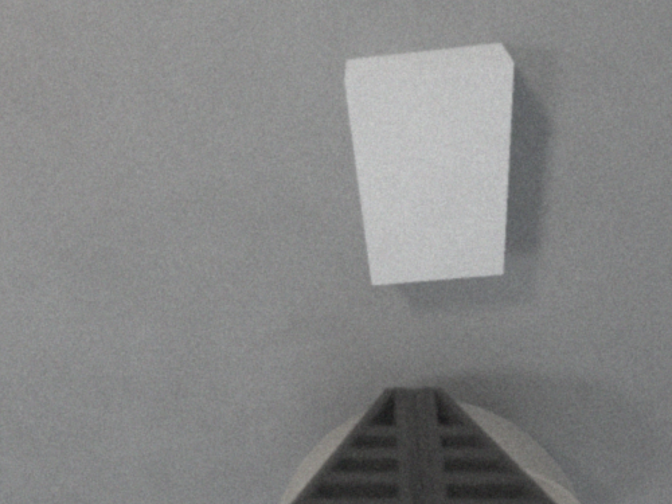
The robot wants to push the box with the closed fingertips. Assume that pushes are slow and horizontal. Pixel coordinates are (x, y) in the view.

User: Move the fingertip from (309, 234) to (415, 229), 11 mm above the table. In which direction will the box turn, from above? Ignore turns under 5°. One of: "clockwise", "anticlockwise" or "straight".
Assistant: anticlockwise
